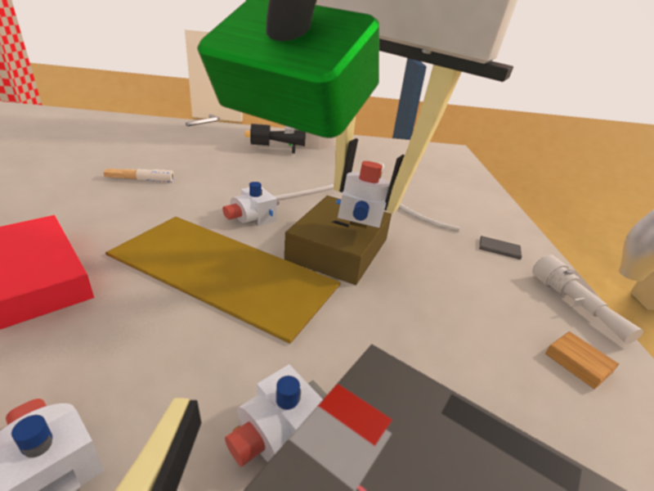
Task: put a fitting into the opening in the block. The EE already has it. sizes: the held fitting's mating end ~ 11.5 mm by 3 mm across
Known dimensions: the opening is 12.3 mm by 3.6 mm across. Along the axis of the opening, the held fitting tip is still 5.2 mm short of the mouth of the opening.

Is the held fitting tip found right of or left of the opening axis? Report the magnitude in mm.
11.8 mm right
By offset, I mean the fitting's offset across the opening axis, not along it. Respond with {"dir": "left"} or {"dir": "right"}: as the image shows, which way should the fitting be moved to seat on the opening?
{"dir": "left"}
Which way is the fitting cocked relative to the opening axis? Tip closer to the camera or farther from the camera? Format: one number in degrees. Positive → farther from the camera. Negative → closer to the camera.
1
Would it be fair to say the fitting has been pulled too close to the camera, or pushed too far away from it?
pulled
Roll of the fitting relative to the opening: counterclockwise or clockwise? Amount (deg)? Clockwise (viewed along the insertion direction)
Unclear from this view: somewhere between 5° clockwise and 22° counterclockwise. I'd look again from closer, or from another side.
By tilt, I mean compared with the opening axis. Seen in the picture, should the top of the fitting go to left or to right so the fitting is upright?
left
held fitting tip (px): (358, 225)
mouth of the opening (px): (340, 223)
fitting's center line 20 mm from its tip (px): (364, 199)
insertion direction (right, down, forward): [-0.09, 0.84, 0.54]
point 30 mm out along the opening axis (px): (346, 183)
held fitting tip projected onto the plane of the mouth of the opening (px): (357, 232)
